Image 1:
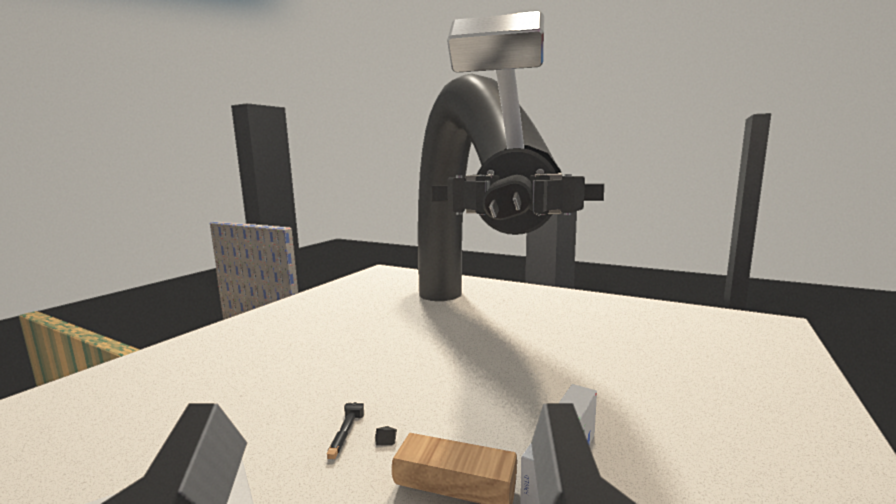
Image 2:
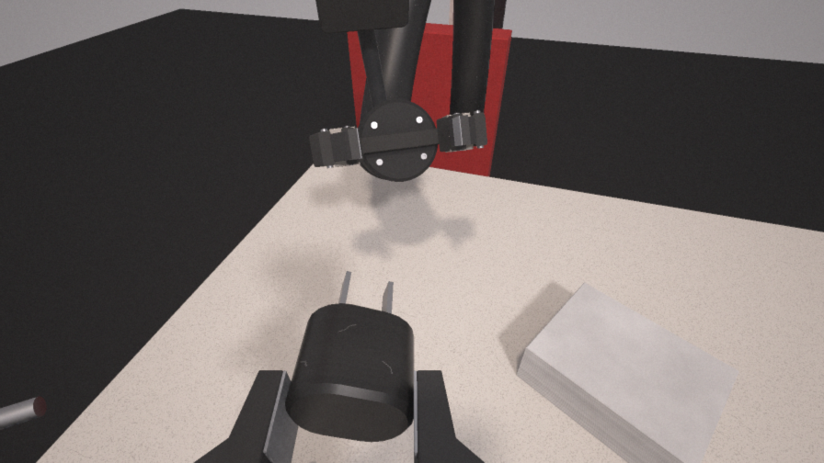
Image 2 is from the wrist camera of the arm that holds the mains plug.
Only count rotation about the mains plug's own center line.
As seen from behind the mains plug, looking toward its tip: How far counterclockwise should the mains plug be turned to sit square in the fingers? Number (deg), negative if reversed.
18
